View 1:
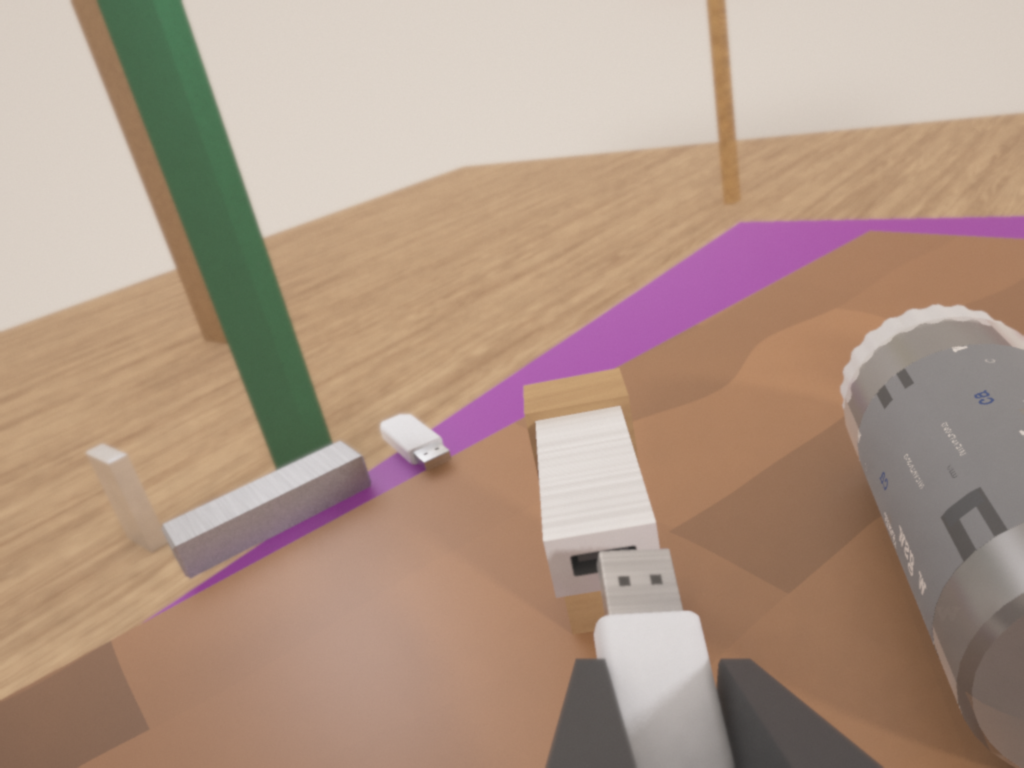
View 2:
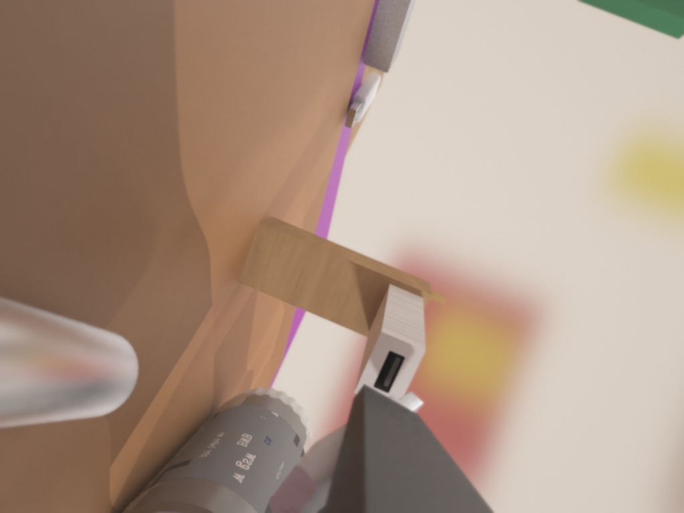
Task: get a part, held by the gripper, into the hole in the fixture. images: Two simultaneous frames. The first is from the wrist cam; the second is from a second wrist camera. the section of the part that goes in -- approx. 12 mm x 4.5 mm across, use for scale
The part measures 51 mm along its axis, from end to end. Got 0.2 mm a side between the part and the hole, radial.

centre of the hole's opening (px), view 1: (604, 561)
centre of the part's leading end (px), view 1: (632, 555)
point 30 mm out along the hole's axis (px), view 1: (627, 686)
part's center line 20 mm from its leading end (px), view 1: (654, 672)
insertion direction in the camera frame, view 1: [0.00, -0.41, 0.91]
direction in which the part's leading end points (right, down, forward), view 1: [-0.06, -0.74, 0.66]
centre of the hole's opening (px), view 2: (389, 372)
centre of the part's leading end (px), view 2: (404, 412)
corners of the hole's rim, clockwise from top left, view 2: (389, 350), (405, 357), (388, 393), (372, 386)
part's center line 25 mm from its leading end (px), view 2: (361, 444)
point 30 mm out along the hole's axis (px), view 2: (382, 430)
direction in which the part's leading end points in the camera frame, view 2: [0.50, -0.02, 0.86]
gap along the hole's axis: 0.89 cm
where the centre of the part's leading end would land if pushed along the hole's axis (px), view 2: (405, 396)
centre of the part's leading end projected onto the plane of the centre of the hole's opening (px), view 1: (625, 525)
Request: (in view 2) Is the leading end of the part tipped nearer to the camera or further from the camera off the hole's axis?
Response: further
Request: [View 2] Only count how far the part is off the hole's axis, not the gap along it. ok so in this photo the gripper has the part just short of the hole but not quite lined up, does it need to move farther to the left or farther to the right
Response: farther to the left
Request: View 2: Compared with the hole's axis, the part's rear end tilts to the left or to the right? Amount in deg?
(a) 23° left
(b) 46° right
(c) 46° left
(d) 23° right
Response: a
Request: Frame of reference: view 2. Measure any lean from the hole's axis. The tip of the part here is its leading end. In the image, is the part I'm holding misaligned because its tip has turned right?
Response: Yes
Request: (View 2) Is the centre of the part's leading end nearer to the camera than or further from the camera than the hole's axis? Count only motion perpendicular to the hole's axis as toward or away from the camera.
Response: further
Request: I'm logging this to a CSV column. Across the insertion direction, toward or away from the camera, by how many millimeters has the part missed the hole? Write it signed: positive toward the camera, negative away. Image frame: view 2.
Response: -6.9
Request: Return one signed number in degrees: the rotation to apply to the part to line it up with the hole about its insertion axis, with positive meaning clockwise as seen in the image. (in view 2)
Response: -11
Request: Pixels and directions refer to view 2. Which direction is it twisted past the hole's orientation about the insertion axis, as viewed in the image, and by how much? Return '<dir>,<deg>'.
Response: clockwise,11
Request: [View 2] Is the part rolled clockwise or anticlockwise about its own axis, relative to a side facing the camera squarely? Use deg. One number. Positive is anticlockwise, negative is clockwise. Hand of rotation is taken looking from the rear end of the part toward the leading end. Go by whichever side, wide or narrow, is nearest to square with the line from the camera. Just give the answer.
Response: 12
